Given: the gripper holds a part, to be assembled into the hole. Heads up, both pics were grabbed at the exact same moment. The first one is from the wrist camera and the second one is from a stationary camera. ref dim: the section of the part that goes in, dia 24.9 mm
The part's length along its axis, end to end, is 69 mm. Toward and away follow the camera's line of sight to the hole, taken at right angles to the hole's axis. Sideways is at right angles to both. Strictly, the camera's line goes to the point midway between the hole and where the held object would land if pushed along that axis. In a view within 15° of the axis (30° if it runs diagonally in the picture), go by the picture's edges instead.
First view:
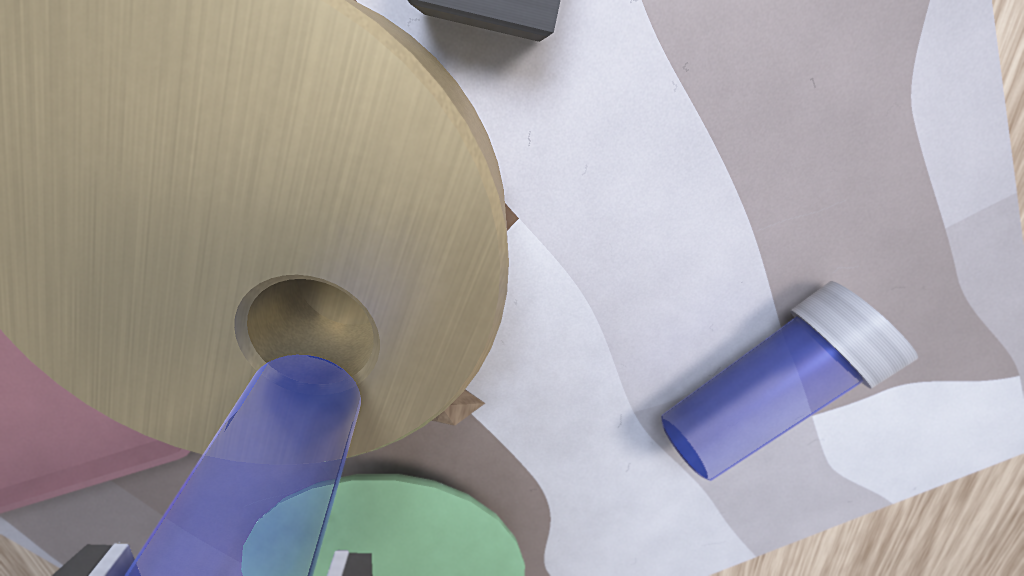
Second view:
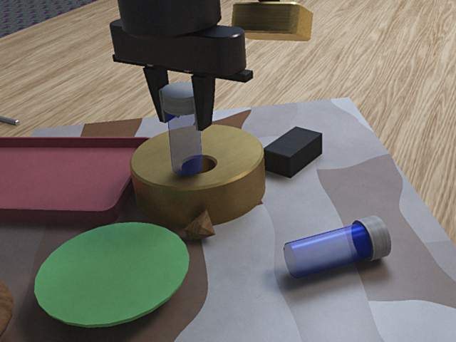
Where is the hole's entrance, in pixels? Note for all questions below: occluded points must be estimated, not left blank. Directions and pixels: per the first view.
(308, 338)

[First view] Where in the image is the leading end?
(307, 395)

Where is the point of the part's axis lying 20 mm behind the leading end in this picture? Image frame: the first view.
(277, 462)

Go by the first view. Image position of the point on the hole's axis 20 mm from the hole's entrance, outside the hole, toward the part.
(269, 395)

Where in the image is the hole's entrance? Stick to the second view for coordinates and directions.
(198, 164)

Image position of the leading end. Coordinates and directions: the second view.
(187, 168)

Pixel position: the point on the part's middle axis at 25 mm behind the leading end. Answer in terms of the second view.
(185, 141)

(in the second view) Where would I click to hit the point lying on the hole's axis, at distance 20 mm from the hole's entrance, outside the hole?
(195, 142)

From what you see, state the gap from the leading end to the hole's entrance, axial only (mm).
3.2

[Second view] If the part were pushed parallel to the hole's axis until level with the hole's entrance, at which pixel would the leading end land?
(187, 171)

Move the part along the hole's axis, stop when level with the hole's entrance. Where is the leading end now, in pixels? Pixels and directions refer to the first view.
(312, 387)

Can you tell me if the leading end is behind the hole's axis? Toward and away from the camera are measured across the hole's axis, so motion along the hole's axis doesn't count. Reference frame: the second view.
no

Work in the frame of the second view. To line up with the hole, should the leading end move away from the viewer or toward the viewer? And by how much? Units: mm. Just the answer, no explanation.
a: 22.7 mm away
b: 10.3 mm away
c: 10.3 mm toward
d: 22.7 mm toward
b

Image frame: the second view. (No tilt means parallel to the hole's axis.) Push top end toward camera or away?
away

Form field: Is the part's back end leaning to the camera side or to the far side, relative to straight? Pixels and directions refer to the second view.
The back end leans 3° to the camera side.

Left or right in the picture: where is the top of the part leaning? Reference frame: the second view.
Right

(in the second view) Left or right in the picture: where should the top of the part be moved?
Left
